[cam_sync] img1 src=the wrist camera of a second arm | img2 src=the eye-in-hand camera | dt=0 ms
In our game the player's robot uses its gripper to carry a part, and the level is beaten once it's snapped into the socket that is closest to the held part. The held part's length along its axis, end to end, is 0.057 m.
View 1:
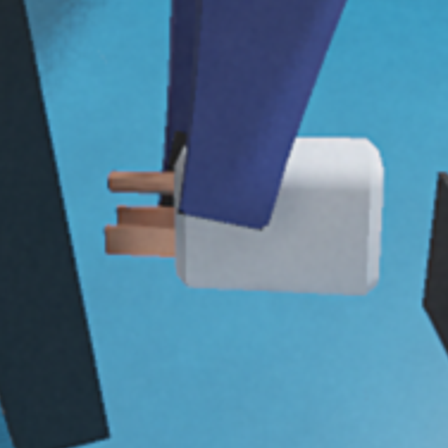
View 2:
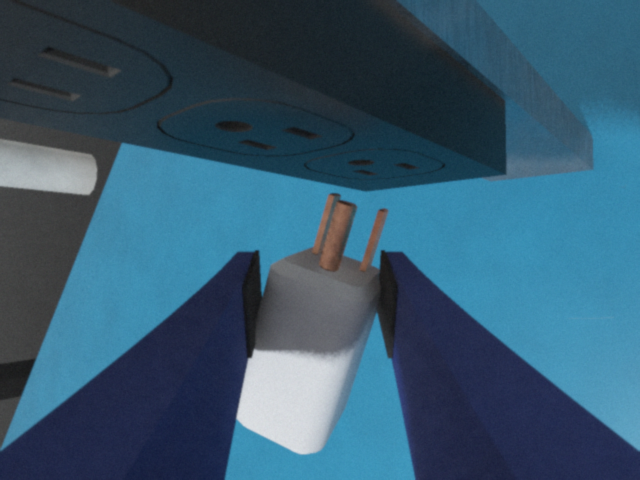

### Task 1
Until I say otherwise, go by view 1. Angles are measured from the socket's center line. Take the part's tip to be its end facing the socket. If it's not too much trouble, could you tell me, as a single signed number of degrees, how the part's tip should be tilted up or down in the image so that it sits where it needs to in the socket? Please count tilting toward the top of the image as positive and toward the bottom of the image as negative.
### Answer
-14°
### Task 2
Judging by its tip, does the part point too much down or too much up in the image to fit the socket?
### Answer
up
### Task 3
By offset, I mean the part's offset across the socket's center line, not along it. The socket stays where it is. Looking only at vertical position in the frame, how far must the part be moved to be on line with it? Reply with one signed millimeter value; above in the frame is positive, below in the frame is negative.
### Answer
-8.8 mm
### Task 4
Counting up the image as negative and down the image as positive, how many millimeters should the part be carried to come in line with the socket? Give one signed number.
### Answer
+8.8 mm
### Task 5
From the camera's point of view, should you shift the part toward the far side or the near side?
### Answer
The far side
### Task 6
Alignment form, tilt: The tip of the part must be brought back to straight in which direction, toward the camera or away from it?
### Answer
The tip must be brought back 16° toward the camera.
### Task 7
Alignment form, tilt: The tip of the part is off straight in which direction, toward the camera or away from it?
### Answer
The tip is off straight by 16° away from the camera.
